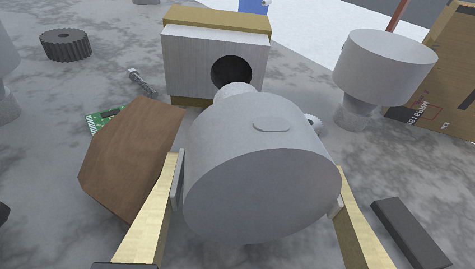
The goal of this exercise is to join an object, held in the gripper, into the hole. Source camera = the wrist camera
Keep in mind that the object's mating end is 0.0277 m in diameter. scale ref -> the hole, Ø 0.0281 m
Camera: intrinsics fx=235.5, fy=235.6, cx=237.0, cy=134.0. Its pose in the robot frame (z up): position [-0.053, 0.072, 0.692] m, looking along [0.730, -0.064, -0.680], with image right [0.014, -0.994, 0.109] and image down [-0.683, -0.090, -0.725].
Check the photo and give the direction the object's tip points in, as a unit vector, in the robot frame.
[0.99, 0.15, -0.07]
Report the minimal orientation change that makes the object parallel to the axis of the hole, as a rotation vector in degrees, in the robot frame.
[0, -4, -8]
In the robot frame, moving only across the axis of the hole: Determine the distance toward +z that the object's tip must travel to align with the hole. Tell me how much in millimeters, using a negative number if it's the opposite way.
0.5
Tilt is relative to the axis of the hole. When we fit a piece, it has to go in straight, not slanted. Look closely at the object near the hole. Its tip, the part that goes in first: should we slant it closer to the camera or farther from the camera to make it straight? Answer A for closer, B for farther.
A
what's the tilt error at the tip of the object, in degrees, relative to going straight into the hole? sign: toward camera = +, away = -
-3°
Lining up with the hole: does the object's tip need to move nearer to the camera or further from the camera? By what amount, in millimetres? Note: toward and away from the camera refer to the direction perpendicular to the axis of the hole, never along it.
nearer, 0.8 mm
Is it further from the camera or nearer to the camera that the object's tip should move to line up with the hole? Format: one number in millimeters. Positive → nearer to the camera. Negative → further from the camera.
0.8
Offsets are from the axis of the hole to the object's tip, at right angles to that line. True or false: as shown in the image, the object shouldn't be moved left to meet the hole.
False
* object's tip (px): [236, 102]
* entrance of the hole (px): [231, 75]
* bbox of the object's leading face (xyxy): [213, 82, 258, 120]
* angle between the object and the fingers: 10°
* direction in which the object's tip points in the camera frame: [-0.15, -0.64, 0.76]
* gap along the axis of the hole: 30.1 mm
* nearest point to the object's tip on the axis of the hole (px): [230, 101]
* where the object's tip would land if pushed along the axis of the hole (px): [236, 76]
